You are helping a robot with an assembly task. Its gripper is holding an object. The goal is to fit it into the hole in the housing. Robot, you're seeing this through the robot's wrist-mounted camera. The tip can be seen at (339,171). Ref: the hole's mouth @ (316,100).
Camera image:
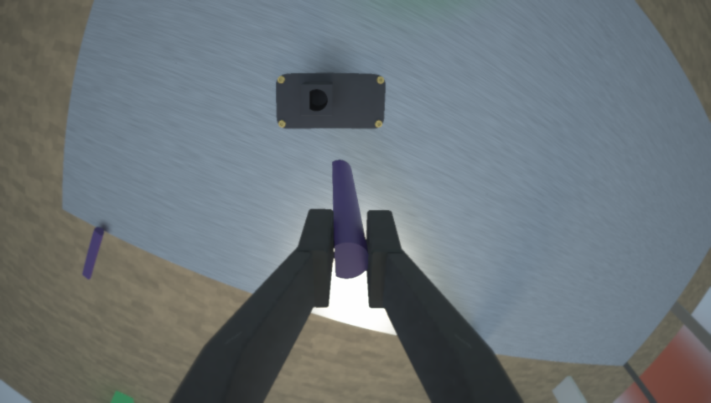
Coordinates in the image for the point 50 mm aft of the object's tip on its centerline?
(342,203)
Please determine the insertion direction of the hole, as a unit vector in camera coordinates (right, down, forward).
[-0.09, -0.41, 0.91]
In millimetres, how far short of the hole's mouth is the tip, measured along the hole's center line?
Unclear when looking along the axis: about 50 to 78 mm. A side view would settle it.
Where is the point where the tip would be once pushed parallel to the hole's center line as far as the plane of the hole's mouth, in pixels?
(337,145)
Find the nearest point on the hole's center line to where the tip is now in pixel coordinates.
(311,111)
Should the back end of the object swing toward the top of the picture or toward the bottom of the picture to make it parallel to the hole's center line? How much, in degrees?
0 deg
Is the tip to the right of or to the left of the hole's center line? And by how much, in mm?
right, 16.2 mm
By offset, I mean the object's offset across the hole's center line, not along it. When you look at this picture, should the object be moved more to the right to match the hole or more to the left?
left
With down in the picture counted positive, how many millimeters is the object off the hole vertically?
39.2 mm
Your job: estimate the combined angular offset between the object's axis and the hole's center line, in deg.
0 deg
